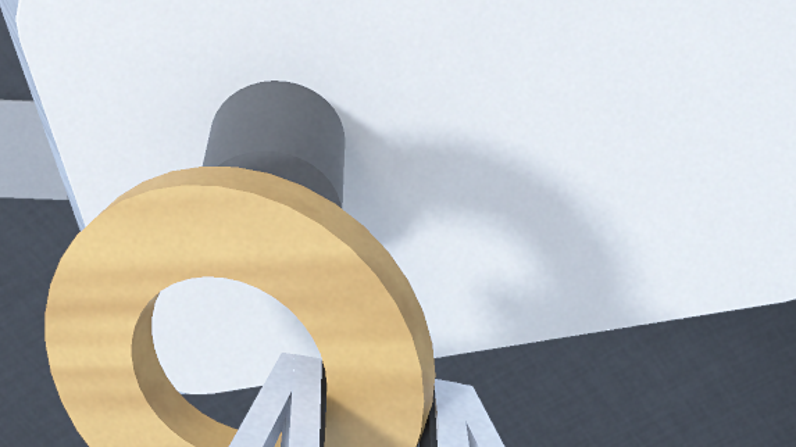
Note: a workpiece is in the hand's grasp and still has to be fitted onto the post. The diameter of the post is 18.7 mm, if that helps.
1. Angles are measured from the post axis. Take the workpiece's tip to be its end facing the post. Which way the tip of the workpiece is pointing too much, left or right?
It points too much to the right.

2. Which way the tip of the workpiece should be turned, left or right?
It should be turned to the left.

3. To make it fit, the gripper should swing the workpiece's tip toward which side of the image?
Left

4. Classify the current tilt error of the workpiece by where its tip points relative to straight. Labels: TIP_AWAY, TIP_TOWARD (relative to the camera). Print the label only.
TIP_AWAY

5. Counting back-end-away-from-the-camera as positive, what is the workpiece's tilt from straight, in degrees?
-4 degrees

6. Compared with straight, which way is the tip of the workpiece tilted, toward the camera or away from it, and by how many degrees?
Away from the camera, 4°

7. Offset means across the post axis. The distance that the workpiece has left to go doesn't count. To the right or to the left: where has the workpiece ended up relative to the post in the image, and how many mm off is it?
To the left, 0.6 mm

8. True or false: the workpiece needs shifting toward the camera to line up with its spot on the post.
True

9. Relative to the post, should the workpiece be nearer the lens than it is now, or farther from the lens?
Nearer

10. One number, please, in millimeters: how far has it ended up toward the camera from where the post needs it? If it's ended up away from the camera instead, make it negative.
-4.3 mm
